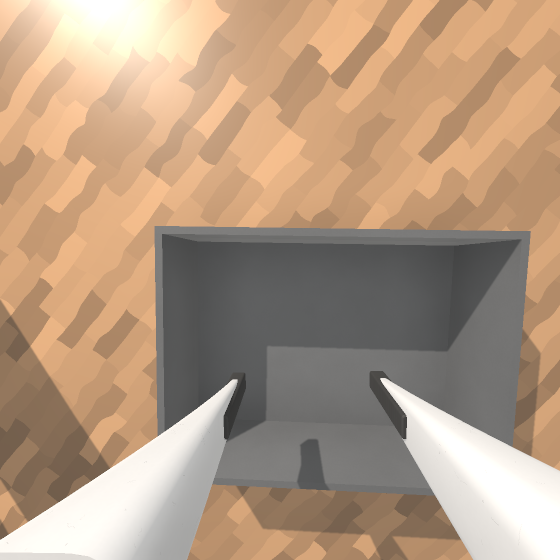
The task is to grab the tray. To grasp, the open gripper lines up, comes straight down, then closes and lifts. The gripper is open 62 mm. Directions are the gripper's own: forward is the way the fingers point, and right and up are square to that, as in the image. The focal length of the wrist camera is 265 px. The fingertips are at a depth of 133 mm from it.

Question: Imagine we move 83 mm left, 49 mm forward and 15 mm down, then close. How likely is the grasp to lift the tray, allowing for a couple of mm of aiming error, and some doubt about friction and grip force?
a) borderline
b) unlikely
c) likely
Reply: c

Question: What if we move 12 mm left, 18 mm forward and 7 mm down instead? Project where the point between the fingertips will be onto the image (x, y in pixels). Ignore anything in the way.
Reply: (284, 377)

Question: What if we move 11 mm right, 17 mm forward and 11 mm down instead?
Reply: (324, 384)

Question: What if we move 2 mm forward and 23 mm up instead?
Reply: (305, 333)

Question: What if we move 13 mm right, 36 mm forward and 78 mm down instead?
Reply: (325, 471)

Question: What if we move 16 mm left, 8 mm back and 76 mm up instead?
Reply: (269, 226)

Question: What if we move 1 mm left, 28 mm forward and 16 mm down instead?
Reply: (302, 385)

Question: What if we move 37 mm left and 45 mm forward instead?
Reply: (247, 350)
